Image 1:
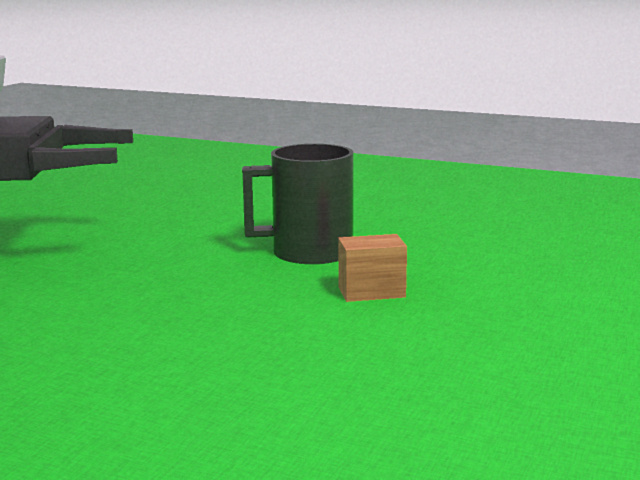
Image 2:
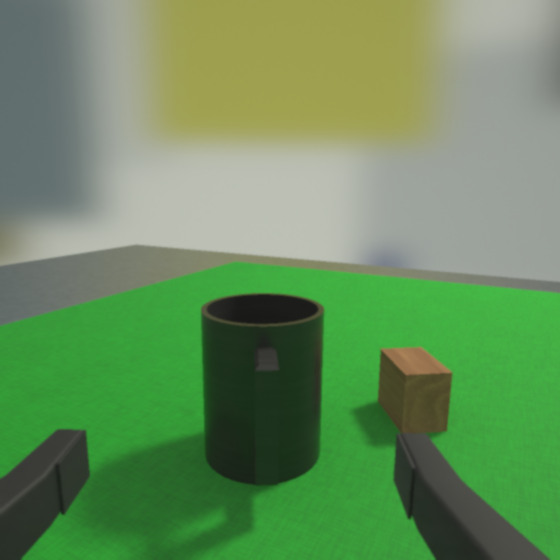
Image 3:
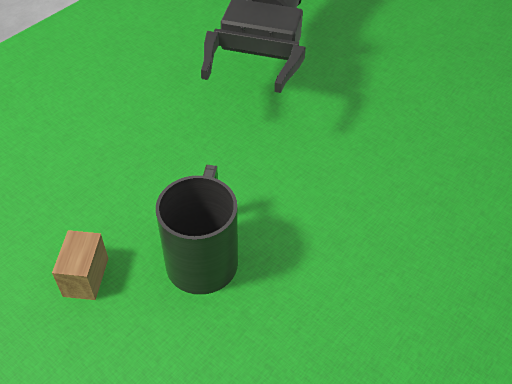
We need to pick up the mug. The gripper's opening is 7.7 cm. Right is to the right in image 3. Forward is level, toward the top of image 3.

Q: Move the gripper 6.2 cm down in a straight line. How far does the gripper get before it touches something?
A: All the way
